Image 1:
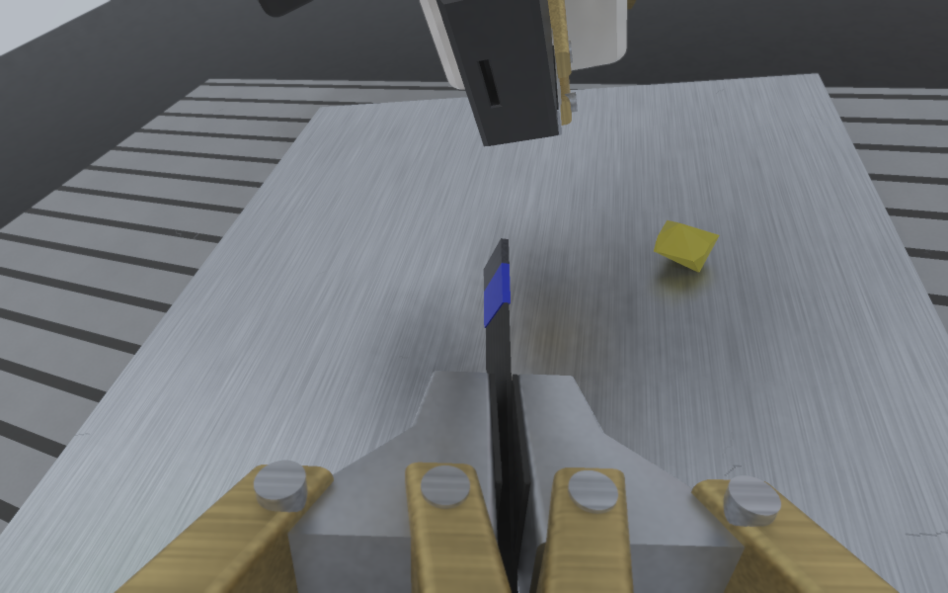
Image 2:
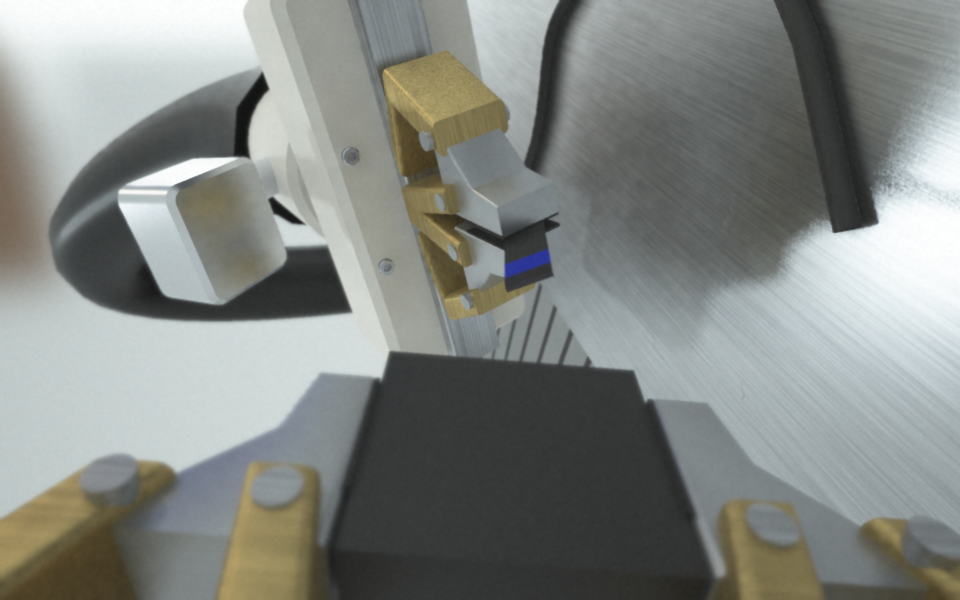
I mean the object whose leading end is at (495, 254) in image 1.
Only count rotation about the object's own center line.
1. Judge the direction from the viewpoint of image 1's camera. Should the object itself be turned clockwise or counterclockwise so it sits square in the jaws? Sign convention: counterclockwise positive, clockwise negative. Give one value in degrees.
11.4
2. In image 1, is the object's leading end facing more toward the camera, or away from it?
Away
